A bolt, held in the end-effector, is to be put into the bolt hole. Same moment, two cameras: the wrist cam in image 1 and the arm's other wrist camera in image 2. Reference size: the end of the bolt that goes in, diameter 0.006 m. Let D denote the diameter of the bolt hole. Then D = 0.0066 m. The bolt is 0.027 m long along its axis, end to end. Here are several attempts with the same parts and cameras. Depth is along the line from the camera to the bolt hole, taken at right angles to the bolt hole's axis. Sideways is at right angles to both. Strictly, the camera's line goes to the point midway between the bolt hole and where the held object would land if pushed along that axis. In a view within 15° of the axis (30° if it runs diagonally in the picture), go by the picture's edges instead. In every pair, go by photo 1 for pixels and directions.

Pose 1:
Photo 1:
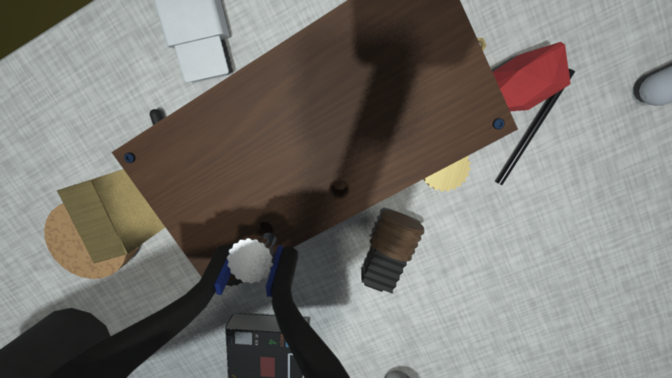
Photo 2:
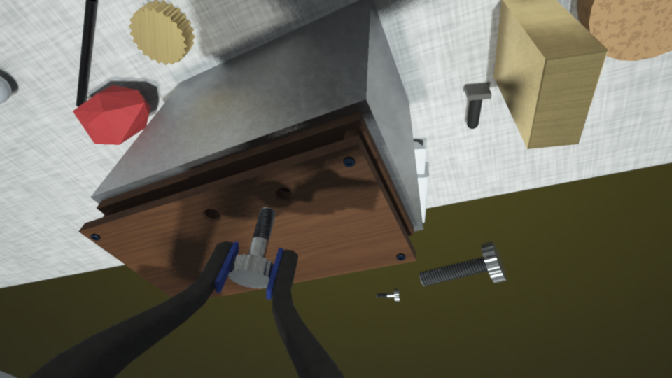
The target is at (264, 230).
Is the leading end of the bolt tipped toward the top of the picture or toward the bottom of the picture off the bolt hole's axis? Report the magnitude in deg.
8° down
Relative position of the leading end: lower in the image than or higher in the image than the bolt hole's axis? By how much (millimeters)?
0.2 mm lower
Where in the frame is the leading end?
(269, 239)
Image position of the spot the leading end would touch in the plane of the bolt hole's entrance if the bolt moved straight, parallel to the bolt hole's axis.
(274, 230)
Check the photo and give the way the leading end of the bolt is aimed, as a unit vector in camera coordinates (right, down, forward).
[0.04, -0.13, 0.99]

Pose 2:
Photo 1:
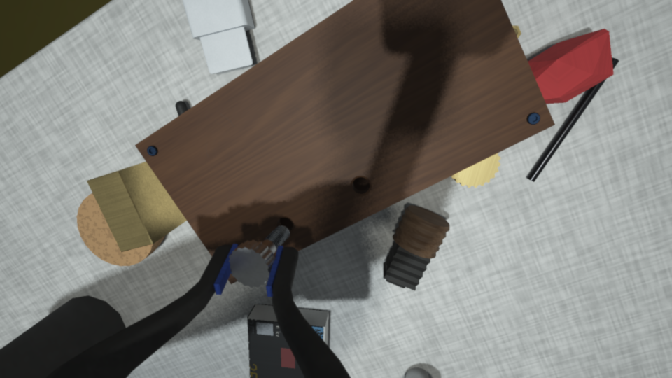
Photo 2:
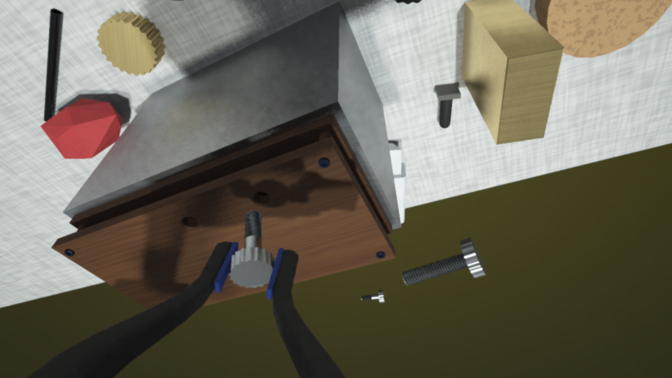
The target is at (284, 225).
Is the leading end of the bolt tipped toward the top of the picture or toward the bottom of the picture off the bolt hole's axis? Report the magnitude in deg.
3° up
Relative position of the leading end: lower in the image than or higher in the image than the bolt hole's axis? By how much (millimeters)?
0.8 mm higher
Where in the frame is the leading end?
(282, 232)
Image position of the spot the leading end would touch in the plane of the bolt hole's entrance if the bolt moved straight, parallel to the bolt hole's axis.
(288, 224)
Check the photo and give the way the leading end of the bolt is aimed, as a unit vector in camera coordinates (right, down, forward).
[0.28, -0.33, 0.90]

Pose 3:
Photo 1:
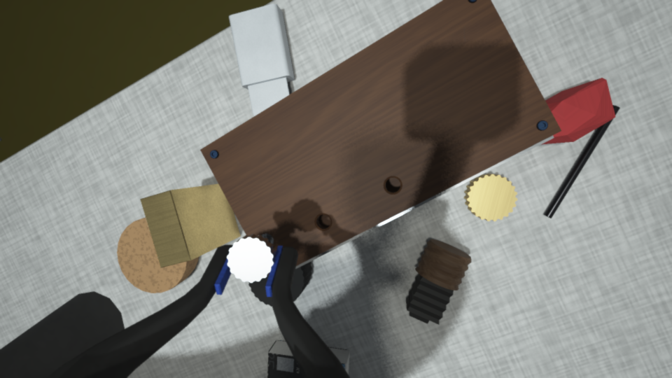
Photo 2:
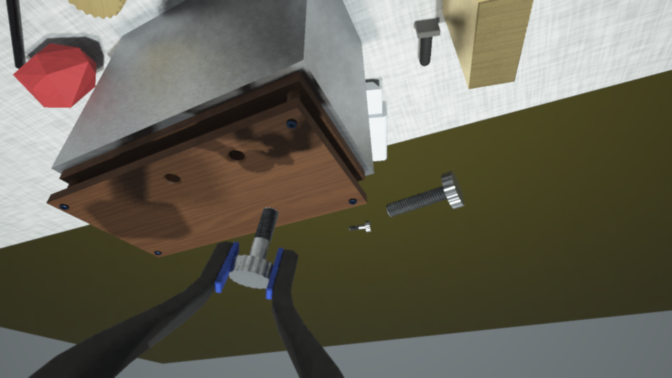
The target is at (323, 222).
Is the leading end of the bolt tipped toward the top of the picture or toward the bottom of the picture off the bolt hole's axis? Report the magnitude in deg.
1° up
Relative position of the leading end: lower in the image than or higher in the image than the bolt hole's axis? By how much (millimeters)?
3.0 mm lower
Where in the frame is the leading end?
(266, 240)
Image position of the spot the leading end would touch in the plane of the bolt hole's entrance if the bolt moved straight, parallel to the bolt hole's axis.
(287, 227)
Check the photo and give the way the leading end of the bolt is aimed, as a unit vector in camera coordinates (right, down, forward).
[0.00, -0.10, 1.00]

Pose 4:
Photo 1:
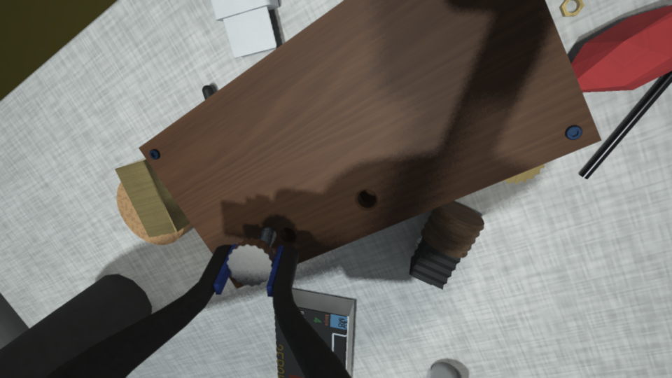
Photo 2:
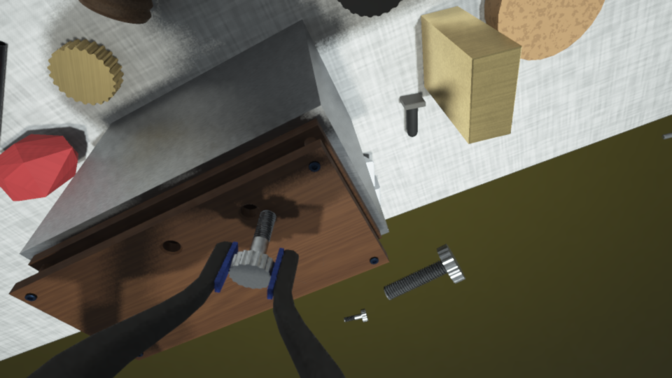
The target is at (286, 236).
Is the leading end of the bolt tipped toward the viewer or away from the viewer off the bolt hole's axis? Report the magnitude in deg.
12° away
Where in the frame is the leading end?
(269, 234)
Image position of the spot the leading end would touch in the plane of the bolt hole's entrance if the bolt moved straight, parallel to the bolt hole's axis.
(270, 233)
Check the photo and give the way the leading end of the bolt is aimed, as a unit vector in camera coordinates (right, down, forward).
[0.05, -0.26, 0.96]

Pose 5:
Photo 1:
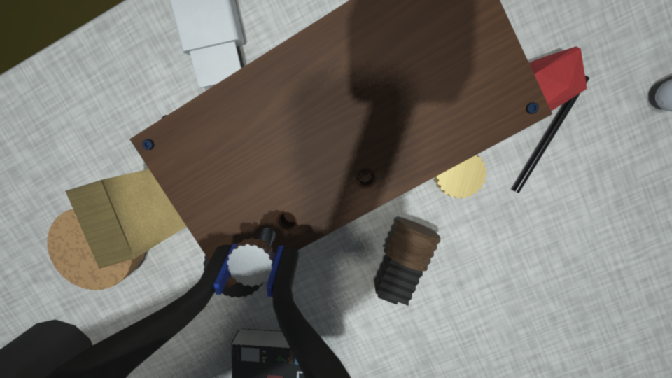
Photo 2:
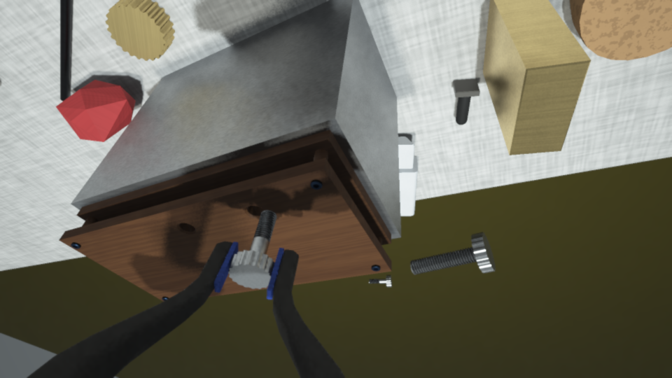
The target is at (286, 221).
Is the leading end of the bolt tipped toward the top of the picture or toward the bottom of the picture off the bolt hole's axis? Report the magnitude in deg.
4° up
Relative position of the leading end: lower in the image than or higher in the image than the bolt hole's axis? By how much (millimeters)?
4.1 mm lower
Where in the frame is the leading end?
(268, 234)
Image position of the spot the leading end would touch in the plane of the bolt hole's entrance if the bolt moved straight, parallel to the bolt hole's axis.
(270, 231)
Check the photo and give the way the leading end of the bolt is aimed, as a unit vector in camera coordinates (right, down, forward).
[0.04, -0.26, 0.96]

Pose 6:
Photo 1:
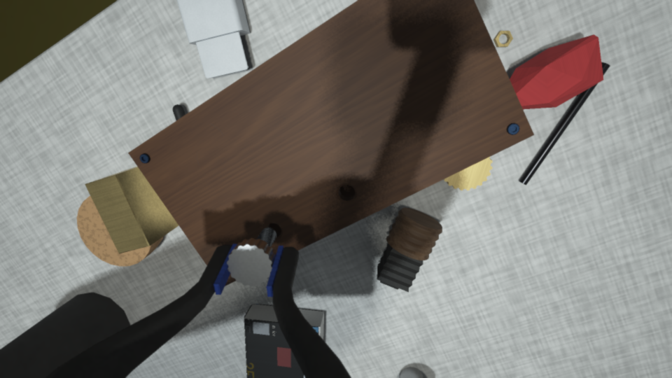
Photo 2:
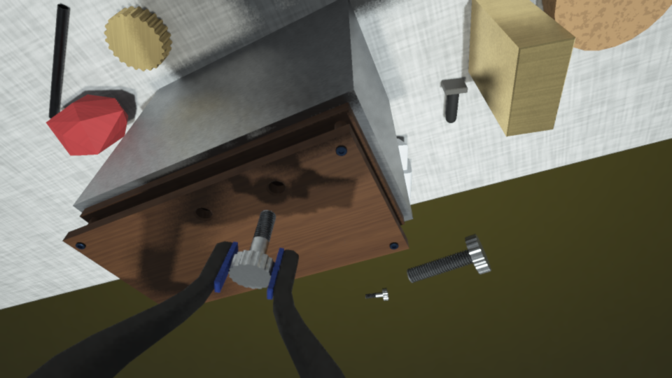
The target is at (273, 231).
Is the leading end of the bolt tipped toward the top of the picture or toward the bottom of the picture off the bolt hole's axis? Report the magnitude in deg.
2° down
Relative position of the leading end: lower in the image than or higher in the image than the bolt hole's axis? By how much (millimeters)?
3.4 mm higher
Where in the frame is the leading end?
(269, 234)
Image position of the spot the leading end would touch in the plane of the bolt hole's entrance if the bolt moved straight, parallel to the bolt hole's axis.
(277, 223)
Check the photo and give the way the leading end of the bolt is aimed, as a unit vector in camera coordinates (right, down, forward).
[0.05, -0.26, 0.96]
